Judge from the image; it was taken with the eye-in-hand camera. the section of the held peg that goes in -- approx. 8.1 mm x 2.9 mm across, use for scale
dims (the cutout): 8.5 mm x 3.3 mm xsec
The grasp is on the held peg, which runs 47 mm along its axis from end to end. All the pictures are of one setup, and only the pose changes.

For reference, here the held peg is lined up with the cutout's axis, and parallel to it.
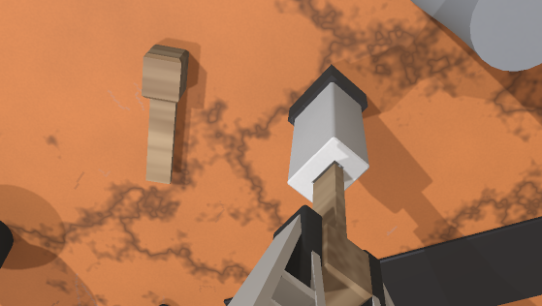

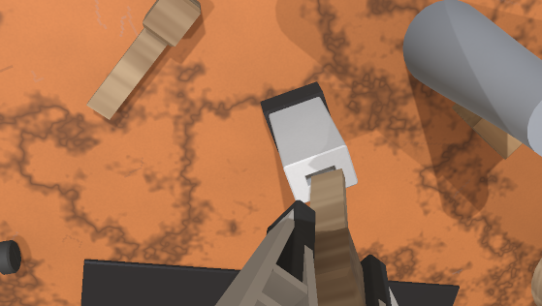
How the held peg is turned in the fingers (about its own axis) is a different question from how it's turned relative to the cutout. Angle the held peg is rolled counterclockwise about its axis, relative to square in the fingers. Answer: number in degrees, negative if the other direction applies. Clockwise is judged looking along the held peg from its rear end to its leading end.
-31

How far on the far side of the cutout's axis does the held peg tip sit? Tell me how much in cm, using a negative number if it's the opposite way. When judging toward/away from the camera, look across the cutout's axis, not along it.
-0.44

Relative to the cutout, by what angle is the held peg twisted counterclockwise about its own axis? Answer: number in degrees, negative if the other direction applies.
0
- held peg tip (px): (328, 177)
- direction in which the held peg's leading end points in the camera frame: [0.00, -0.46, 0.89]
